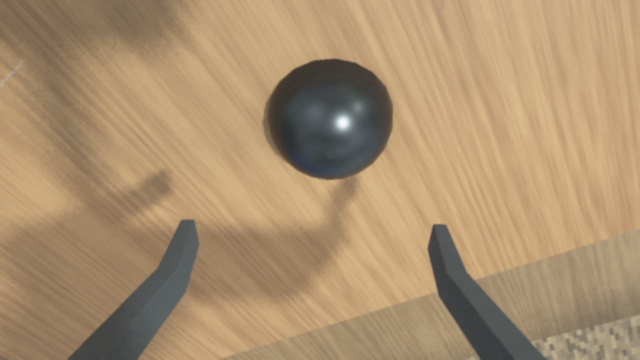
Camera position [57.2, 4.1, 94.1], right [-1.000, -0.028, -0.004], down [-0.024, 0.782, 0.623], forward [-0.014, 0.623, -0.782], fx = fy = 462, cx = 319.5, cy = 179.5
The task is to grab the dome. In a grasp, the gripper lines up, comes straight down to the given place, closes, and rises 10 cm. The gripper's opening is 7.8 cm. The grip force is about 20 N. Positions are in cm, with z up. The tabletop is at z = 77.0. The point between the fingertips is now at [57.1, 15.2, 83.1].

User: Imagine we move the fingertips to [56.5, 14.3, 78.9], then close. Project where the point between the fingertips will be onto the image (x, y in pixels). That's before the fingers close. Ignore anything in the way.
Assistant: [330, 142]

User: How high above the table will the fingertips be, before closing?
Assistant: 1.9 cm

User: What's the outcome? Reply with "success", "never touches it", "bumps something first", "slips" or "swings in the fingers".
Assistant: slips
